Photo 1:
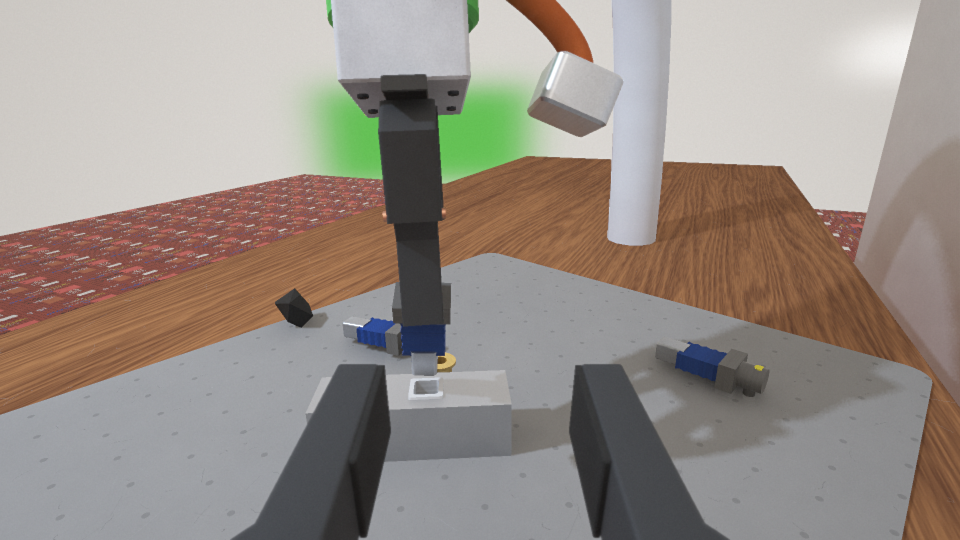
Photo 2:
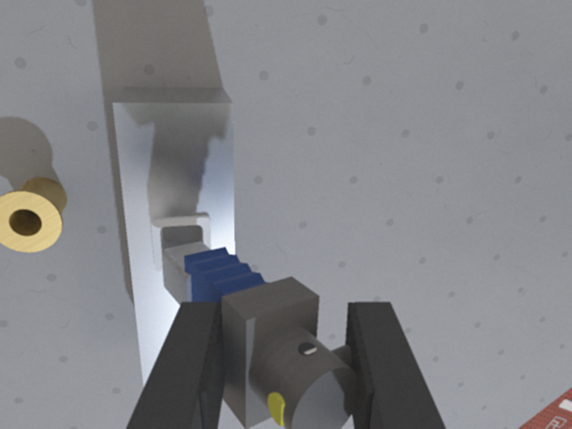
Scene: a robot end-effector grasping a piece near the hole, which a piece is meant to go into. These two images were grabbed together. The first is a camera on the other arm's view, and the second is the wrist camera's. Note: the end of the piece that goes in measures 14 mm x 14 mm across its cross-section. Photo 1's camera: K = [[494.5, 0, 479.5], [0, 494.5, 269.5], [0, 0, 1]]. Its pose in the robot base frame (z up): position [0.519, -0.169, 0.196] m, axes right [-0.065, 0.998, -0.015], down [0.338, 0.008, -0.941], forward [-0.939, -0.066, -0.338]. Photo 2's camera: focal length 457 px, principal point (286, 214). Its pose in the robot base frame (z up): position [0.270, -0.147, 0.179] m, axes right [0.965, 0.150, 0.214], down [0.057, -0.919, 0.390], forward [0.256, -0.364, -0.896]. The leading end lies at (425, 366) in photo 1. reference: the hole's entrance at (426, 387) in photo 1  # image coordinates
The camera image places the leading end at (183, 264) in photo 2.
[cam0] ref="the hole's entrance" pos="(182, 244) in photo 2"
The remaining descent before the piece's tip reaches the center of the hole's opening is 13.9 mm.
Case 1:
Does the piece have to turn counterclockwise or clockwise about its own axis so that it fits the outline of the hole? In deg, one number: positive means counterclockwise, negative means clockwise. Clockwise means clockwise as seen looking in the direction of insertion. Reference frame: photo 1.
1
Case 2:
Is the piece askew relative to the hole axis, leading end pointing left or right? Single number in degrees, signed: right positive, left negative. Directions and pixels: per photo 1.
-1
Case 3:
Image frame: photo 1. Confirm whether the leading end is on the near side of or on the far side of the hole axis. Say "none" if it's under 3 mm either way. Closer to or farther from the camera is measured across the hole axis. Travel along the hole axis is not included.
none
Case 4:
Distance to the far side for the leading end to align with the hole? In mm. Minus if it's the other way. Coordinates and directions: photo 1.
0.1
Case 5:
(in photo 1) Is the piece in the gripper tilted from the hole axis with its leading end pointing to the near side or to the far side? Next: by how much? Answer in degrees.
22 degrees to the far side
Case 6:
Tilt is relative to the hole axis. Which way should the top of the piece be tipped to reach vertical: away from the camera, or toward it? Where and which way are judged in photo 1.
away
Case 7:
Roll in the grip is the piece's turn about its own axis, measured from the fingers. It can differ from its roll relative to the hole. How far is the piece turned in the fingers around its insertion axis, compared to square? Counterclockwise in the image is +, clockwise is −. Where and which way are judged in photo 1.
-2°
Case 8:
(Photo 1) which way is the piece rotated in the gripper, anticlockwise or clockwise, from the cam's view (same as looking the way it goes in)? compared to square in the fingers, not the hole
clockwise
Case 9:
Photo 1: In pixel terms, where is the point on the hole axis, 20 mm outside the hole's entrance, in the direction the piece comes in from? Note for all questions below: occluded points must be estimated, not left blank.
(424, 356)
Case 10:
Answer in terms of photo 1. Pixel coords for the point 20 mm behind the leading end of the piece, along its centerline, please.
(424, 343)
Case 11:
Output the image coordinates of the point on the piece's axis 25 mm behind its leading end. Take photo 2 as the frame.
(219, 299)
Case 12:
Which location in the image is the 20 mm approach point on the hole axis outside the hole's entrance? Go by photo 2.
(183, 274)
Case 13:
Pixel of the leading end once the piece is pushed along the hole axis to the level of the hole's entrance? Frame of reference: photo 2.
(182, 244)
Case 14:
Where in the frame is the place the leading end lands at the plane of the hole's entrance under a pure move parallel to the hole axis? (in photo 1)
(426, 387)
